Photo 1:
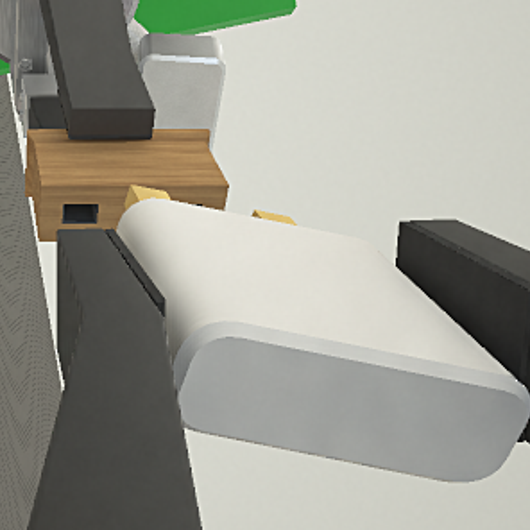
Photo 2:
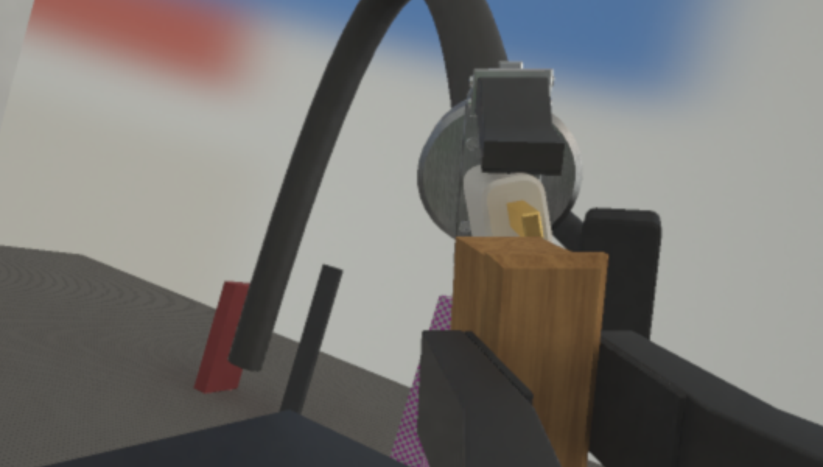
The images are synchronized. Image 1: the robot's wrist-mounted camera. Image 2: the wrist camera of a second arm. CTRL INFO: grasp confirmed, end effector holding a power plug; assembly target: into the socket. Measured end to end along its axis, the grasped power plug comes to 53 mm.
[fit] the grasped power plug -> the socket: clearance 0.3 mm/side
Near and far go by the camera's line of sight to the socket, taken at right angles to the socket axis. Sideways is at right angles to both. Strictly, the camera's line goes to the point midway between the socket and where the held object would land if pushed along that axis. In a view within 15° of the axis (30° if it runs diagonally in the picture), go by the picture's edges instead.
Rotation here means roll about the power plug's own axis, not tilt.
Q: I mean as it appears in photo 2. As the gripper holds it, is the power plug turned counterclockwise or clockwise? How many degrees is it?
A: 13° counterclockwise
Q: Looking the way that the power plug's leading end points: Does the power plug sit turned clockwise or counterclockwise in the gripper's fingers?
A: Clockwise
